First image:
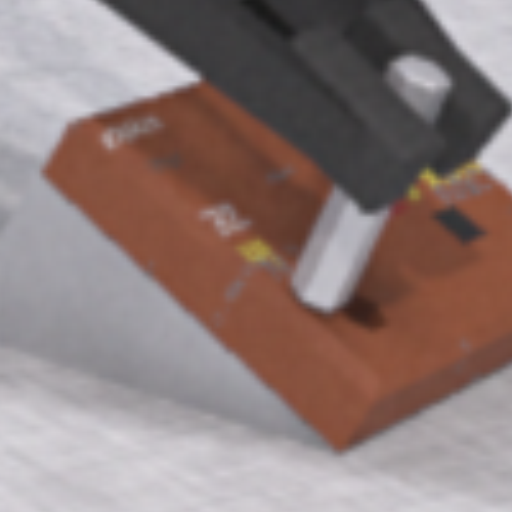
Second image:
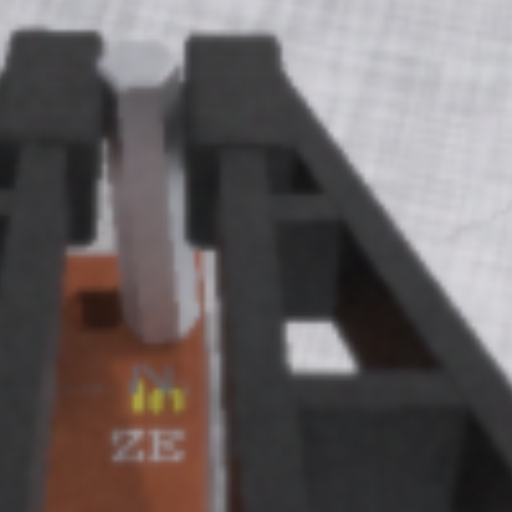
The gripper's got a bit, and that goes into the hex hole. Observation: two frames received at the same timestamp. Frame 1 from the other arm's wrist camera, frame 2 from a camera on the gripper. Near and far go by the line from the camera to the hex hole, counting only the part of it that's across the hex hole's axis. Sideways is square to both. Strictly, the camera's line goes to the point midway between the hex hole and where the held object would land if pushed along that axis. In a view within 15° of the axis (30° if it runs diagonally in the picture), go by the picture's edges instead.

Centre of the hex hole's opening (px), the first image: [361, 310]
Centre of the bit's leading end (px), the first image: [316, 295]
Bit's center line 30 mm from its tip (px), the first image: [417, 83]
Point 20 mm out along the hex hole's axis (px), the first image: [445, 187]
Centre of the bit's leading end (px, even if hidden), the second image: [162, 320]
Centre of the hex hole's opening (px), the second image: [96, 309]
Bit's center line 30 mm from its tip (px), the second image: [138, 76]
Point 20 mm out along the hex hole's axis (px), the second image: [77, 139]
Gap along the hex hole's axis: 1.4 mm
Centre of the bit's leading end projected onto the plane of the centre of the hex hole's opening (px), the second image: [163, 331]
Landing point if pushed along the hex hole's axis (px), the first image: [310, 303]
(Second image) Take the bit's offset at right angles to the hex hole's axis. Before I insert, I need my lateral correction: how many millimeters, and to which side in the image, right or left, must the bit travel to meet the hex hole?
6.1 mm, left
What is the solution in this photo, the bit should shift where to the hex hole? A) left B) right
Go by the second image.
A
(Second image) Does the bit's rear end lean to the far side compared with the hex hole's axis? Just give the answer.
No
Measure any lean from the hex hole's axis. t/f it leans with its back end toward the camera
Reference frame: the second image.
true
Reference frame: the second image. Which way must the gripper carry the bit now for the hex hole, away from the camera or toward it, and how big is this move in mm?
Away from the camera, 4.2 mm.
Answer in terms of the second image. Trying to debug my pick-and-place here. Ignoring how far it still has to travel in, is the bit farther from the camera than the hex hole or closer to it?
Closer
